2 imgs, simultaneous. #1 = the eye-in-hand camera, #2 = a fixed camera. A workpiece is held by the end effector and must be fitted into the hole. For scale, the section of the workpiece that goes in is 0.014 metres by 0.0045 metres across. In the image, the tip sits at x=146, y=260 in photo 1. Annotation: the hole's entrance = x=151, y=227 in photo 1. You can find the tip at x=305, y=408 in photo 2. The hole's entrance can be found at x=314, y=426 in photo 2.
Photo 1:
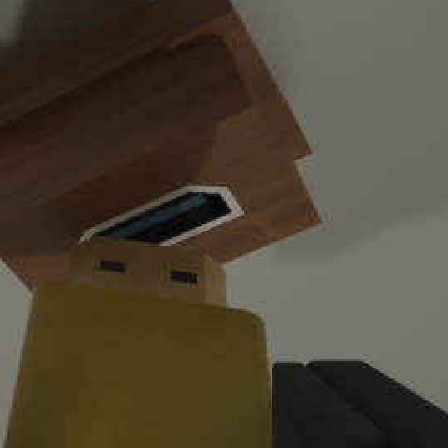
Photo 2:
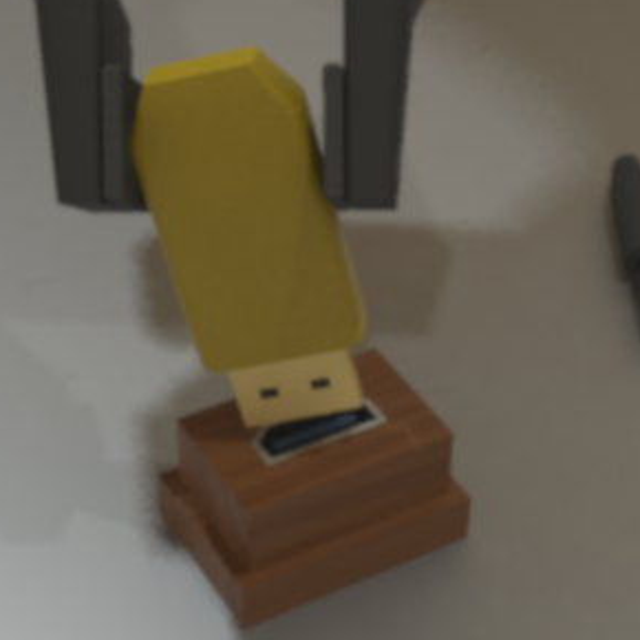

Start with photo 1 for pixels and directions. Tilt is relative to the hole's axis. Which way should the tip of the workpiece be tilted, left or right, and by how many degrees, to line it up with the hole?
Left, 12 degrees

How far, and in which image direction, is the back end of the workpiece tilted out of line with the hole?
12° to the left

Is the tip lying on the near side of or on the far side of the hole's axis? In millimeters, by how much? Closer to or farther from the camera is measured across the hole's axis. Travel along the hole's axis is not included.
Far side, 0.3 mm

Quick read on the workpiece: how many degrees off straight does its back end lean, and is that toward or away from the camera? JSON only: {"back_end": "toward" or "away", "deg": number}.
{"back_end": "toward", "deg": 14}

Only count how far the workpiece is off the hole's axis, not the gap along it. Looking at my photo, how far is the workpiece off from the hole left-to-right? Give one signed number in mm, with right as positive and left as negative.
-1.2 mm

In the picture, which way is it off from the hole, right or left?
left

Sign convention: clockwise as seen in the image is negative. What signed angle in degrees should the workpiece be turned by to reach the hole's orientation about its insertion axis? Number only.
32

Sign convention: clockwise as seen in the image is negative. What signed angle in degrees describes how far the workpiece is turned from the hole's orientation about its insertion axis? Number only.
-32
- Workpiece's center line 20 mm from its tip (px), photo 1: x=138, y=430
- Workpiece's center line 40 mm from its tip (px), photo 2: x=210, y=98
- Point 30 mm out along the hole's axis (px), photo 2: x=317, y=222
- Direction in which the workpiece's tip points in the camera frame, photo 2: [0.23, 0.82, 0.53]
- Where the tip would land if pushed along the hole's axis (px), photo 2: x=305, y=429
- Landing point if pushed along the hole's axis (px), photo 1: x=138, y=233

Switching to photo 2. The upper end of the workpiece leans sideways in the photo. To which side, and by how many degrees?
Left, 15°
